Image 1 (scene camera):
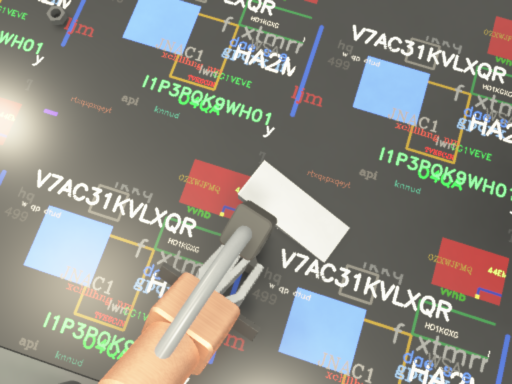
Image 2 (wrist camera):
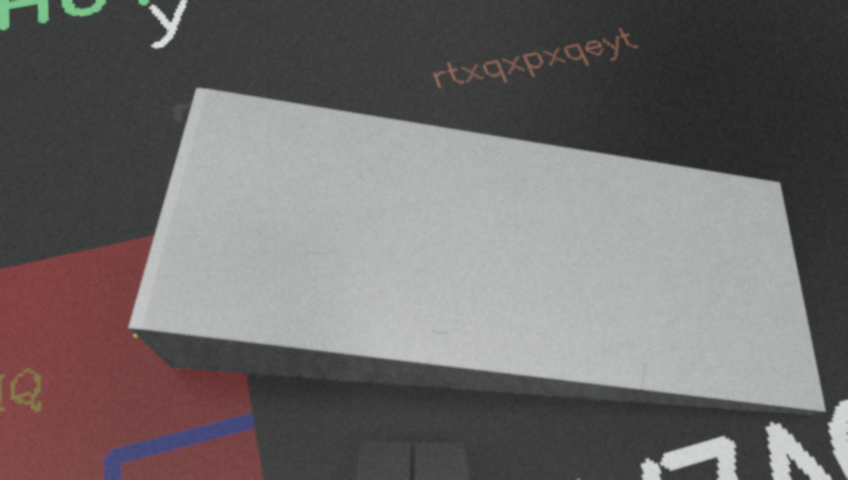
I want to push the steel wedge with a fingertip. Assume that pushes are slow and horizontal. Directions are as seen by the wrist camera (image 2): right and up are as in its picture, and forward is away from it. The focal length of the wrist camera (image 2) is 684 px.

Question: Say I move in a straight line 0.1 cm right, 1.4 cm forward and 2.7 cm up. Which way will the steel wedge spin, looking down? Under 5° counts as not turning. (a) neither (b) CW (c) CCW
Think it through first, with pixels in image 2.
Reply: The push goes from [412, 470] to [418, 296].
In image 2, it goes mostly up.
The center of mass is at [420, 250]. Projected to the push's height, it's at [419, 254].
The push's line passes through the center of mass.
Pushing up, through the center of mass, slides it with almost no turn.
Answer: a
